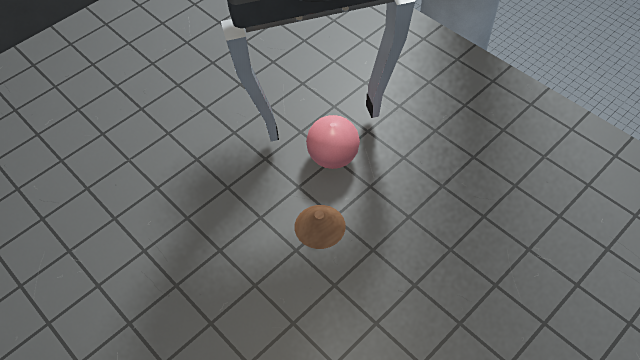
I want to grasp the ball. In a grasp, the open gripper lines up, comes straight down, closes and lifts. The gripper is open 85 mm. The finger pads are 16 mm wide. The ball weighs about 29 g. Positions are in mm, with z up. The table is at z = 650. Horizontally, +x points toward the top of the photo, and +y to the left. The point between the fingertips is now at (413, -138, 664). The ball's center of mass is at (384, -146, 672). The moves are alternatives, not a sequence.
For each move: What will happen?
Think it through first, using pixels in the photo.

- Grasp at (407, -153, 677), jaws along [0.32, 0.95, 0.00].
Open fingertips: (294, 106) and (388, 128)
Their height above the table: 27 mm
Way in: clear.
The fingers overlap it by 11 mm from their tips.
They meet a corner or a slope.
That's too steep for friction to hold.
Answer: It slips out as the fingers close.

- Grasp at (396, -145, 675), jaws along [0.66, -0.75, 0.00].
Open fingertips: (294, 156) and (367, 104)
Their height above the table: 25 mm
Way in: clear.
The fingers overlap it by 21 mm from their tips.
Width at the pads: 44 mm
Once gripped, the pads press on it about 10° from head-on.
Weight: about 29 g
Center of mass: (332, 142), 10 mm horizontally from the middle of where it's gripped
The pads can hold that.
Answer: It's held firmly, and lifts cleanly.

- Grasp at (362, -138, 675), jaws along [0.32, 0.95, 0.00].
Open fingertips: (275, 148) and (372, 173)
Their height above the table: 25 mm
Way in: clear.
The fingers overlap it by 14 mm from their tips.
They meet a corner or a slope.
That's too steep for friction to hold.
Answer: It slips out as the fingers close.
